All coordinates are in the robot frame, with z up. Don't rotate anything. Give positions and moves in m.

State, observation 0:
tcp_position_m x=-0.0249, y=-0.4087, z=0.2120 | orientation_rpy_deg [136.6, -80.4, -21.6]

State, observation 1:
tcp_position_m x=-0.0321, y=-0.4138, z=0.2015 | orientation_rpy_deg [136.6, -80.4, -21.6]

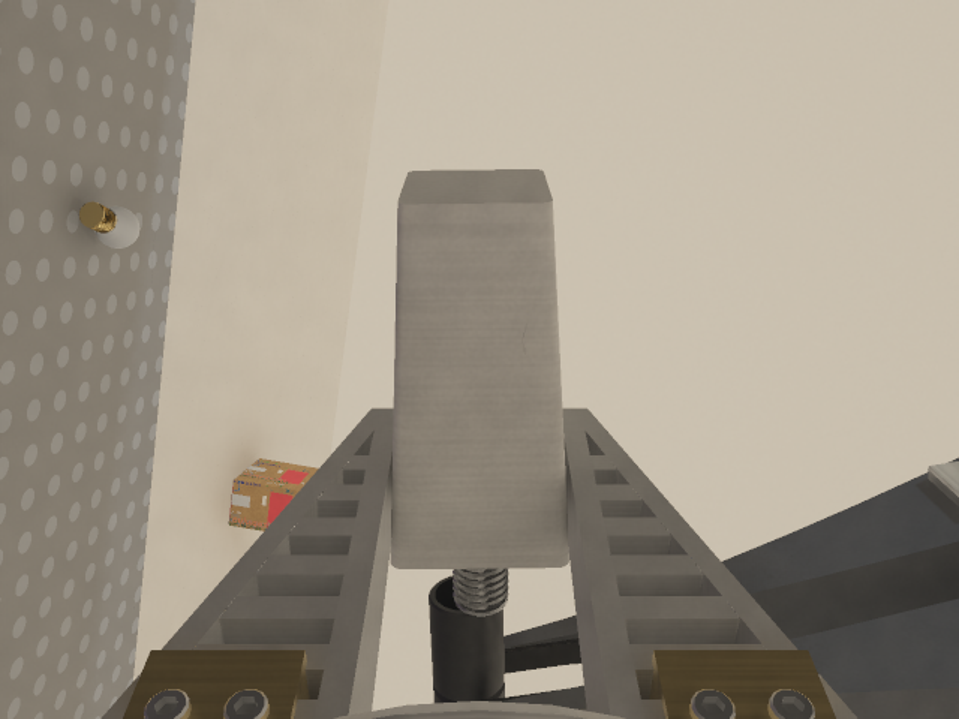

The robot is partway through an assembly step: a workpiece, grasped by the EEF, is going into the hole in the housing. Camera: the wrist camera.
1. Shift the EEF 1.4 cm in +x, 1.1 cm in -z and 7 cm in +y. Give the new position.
x=-0.0181, y=-0.3438, z=0.1905
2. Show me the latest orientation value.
[136.6, -80.4, -21.6]
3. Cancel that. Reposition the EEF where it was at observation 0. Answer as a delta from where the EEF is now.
x=0.0072, y=0.0051, z=0.0105
